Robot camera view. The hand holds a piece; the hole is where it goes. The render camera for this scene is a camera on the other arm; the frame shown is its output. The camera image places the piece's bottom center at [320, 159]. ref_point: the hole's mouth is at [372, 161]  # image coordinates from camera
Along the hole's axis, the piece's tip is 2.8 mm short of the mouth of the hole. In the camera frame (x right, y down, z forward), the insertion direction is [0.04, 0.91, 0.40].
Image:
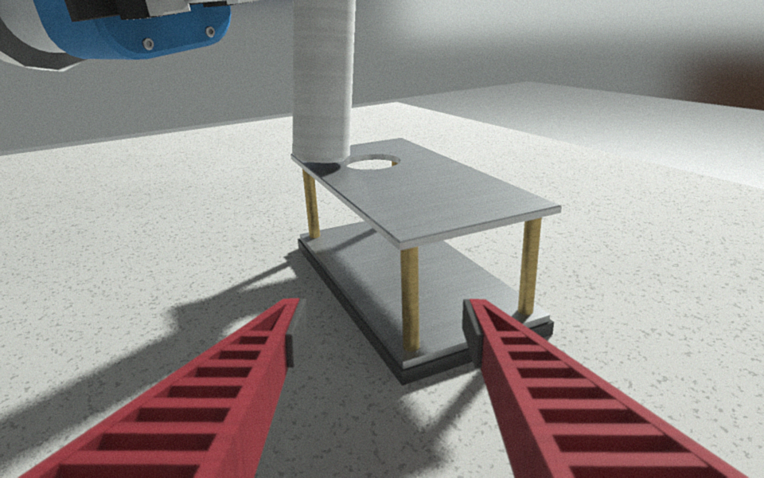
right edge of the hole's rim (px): [400, 159]
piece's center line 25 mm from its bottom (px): [322, 91]
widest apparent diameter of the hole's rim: 57 px
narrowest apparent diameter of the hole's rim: 15 px
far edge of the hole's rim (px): [370, 154]
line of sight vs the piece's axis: 81°
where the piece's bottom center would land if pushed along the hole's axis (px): [321, 166]
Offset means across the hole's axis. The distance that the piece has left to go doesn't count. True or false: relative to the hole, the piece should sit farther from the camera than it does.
True
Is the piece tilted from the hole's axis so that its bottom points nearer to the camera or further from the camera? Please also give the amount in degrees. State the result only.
nearer, 6°
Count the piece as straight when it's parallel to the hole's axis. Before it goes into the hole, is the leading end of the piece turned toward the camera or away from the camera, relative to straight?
toward
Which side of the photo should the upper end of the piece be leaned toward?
The left.
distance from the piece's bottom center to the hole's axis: 19.9 mm
